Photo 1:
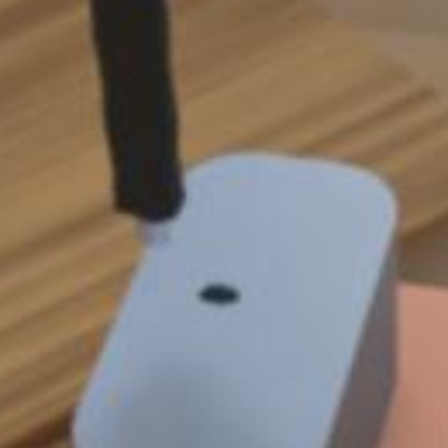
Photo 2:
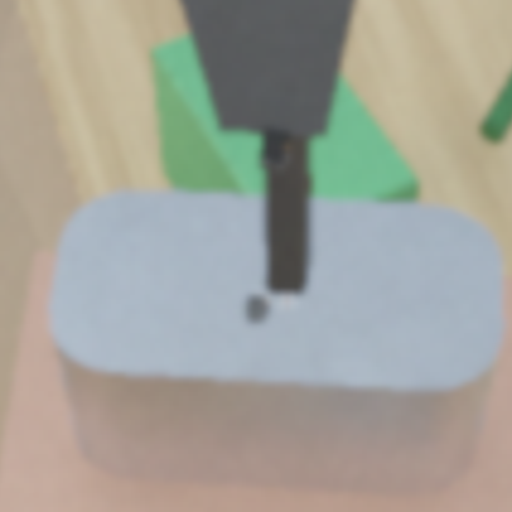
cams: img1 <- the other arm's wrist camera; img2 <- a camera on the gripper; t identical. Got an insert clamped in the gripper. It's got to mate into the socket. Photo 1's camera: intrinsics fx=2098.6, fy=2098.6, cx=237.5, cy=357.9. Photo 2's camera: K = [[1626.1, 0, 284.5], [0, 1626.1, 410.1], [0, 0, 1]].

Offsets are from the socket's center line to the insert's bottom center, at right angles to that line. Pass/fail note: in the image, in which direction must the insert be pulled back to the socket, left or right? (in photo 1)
Right

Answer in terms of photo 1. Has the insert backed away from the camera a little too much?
No

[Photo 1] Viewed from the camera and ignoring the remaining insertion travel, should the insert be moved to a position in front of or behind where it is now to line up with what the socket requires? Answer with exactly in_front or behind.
behind
